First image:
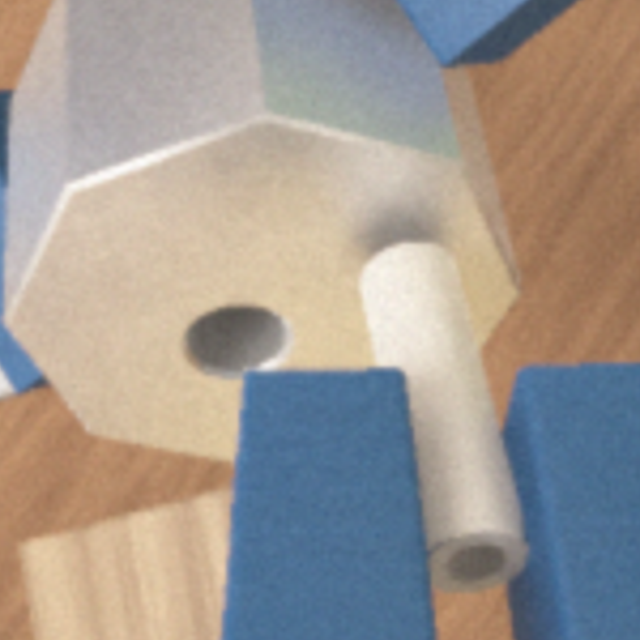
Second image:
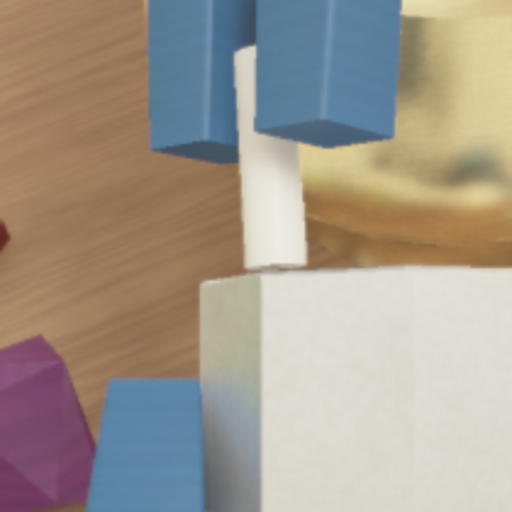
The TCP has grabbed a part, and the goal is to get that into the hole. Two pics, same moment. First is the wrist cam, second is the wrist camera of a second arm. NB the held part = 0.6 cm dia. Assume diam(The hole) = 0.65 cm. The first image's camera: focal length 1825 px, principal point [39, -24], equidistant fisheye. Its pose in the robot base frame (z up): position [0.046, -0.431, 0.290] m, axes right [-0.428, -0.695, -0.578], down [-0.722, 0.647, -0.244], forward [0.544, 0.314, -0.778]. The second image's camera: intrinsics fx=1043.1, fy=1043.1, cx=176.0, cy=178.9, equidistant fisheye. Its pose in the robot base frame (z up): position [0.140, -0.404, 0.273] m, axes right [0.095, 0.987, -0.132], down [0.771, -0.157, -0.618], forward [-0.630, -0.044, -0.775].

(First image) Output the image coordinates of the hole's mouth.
[237, 342]
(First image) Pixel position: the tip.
[408, 277]
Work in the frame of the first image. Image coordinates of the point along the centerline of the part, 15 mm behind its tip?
[453, 465]
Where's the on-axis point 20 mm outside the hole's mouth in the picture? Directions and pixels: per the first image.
[259, 600]
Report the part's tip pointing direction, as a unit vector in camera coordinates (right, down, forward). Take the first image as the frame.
[-0.02, -0.58, 0.81]
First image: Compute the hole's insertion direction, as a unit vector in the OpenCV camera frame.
[0.01, -0.60, 0.80]
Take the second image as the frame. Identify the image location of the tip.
[276, 266]
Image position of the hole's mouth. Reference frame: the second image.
[404, 280]
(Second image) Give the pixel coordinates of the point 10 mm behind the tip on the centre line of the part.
[270, 166]
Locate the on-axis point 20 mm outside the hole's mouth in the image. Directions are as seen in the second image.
[397, 81]
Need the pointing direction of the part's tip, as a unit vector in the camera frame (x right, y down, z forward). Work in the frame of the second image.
[0.04, 0.98, -0.18]
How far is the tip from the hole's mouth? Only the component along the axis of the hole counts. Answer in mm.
2 mm
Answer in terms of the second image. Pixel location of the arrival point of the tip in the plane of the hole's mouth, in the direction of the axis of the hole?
[276, 283]
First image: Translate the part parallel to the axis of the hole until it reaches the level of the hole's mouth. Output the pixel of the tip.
[404, 257]
